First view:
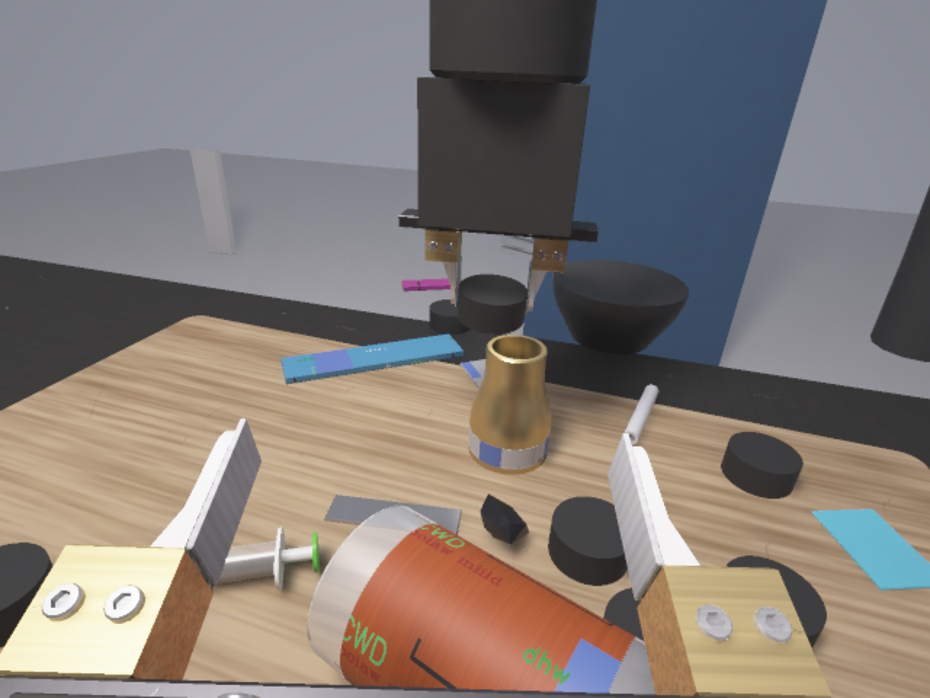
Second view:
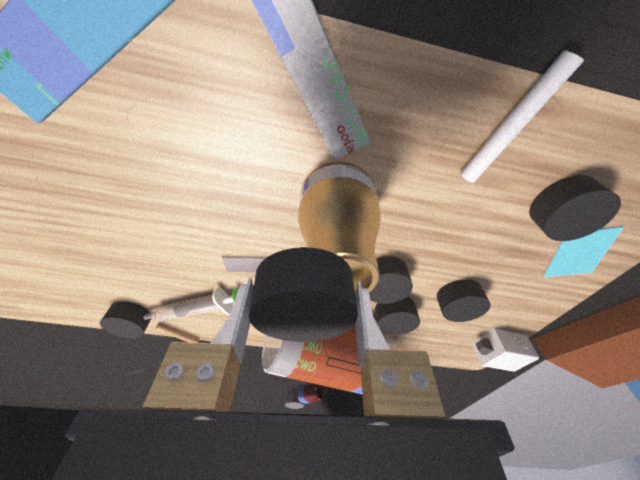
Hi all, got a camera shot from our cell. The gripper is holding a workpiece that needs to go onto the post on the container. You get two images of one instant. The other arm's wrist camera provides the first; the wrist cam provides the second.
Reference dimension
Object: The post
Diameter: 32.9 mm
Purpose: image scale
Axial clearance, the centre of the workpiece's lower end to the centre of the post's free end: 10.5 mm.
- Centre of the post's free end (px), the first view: (517, 347)
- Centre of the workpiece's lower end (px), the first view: (490, 317)
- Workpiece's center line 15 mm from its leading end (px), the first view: (493, 292)
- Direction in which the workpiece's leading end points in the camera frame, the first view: [-0.08, 0.84, 0.54]
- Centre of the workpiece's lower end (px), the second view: (304, 278)
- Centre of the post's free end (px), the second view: (342, 279)
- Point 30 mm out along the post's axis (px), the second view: (346, 343)
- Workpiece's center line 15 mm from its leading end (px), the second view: (304, 313)
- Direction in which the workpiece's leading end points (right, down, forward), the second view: [-0.03, -0.73, 0.68]
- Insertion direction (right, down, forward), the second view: [0.02, -0.67, 0.74]
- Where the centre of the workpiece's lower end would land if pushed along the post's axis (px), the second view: (305, 258)
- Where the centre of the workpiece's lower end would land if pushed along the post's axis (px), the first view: (489, 334)

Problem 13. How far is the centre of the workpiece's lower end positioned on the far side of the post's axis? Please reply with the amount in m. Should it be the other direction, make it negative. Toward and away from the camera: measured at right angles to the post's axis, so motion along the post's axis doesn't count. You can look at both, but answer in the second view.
-0.0136

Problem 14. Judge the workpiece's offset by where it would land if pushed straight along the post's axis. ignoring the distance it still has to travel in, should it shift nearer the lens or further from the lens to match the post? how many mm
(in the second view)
further from the lens, 13.6 mm

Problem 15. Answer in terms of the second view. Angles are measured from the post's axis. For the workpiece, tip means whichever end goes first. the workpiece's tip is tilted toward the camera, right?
yes

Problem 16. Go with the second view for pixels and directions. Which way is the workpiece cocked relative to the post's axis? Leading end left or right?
Left

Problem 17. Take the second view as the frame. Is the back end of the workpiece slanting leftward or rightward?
It slants rightward.

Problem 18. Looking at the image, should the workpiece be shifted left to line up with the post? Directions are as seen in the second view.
No

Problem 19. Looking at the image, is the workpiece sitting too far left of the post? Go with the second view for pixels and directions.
Yes

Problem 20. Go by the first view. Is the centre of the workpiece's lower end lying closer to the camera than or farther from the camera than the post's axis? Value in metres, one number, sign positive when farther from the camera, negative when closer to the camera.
0.0137

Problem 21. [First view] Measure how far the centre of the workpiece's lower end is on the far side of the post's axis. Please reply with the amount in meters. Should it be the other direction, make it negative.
0.0137
